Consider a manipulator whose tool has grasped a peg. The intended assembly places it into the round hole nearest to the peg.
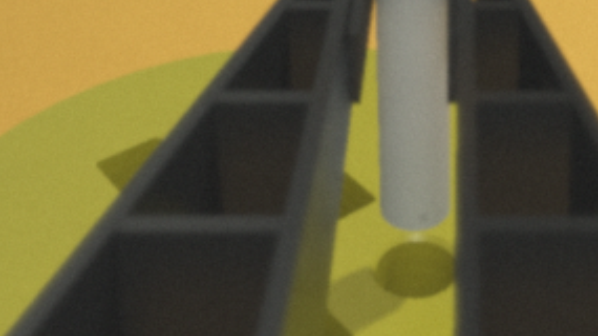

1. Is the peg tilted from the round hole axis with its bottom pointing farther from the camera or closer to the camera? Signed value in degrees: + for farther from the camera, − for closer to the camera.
0
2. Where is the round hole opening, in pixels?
[416, 264]
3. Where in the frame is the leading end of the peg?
[415, 206]
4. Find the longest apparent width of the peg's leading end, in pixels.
70 px
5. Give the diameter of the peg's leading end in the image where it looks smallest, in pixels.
47 px
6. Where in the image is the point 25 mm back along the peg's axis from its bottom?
[413, 37]
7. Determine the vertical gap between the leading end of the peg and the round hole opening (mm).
10 mm
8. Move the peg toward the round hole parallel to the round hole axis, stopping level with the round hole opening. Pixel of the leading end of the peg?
[416, 269]
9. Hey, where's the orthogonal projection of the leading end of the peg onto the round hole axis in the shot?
[415, 202]
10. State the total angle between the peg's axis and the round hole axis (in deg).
0°
